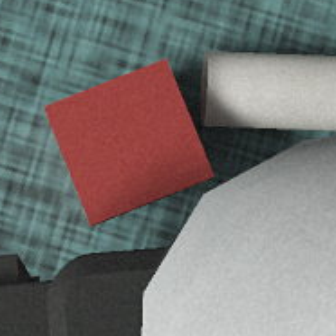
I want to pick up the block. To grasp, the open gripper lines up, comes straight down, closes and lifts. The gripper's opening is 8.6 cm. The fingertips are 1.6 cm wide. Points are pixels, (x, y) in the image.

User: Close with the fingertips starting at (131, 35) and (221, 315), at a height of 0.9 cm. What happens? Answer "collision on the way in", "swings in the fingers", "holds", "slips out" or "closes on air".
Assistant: holds
